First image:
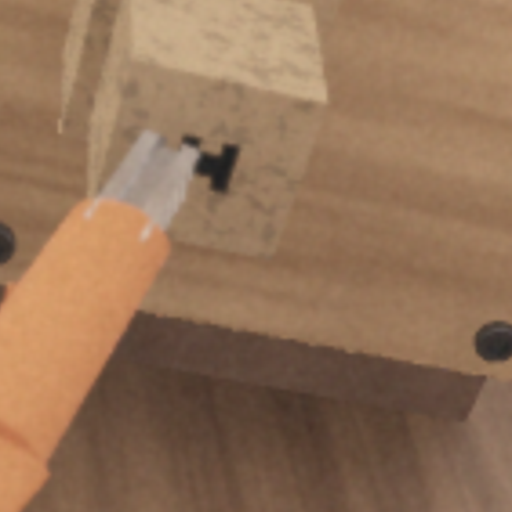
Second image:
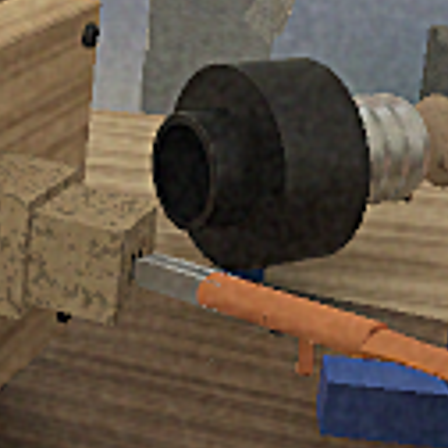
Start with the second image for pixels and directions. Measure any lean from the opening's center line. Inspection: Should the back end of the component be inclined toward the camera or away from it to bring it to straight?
The back end should be inclined 18° away from the camera.

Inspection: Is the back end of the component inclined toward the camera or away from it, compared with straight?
The back end is inclined 18° toward the camera.

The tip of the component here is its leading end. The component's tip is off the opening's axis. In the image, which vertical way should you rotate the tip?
Down

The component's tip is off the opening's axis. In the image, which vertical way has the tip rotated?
Up

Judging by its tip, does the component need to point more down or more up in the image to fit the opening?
down

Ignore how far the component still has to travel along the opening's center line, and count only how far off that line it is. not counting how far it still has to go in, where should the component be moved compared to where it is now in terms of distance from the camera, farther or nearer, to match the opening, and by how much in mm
farther, 3.1 mm

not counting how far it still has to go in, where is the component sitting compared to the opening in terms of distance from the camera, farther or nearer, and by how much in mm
nearer, 3.1 mm
